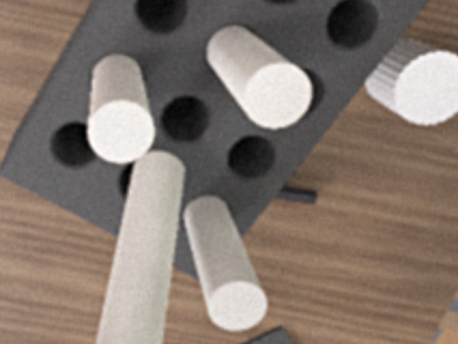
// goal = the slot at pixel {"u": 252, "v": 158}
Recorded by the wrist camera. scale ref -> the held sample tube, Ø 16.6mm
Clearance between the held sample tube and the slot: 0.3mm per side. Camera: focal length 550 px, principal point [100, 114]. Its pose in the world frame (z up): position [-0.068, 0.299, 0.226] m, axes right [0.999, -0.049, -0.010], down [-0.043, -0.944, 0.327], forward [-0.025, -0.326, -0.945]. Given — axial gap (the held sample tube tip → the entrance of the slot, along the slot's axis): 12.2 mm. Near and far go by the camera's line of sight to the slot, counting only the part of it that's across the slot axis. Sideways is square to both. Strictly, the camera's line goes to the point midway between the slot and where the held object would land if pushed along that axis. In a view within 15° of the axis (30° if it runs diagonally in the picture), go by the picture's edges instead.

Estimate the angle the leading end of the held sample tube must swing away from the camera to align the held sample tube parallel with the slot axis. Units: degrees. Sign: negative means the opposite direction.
19
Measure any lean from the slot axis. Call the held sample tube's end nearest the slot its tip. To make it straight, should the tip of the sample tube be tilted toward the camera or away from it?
The tip should be tilted 19° away from the camera.
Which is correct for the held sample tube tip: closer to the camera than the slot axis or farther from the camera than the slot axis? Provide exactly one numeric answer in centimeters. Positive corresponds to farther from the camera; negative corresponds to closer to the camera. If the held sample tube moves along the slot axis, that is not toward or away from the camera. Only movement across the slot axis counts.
-1.62
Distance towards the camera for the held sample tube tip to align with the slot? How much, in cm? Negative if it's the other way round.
-1.62
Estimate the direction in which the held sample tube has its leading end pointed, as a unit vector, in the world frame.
[0.22, 0.42, -0.88]
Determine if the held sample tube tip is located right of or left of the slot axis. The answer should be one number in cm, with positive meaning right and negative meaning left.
-3.02
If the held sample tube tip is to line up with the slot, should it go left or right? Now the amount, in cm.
Right, 3.02 cm
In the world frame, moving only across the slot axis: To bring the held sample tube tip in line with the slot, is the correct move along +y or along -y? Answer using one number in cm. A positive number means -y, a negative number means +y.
0.40
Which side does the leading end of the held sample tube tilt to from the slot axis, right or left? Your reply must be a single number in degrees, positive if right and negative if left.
21
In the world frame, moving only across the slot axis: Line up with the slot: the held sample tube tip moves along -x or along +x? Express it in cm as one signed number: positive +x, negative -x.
3.40
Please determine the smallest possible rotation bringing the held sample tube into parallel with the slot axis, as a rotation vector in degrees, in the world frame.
[-25, 13, 0]
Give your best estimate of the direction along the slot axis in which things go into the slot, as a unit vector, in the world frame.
[0.00, 0.00, -1.00]
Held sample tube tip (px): [159, 166]
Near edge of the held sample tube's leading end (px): [149, 151]
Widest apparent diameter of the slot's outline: 49 px
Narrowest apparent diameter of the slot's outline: 43 px
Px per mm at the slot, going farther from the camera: 2.5
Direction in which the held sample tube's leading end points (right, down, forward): [0.21, -0.69, 0.69]
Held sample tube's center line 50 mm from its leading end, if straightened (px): [178, 249]
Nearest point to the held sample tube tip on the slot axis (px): [261, 172]
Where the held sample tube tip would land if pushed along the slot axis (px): [156, 151]
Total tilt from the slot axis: 28°
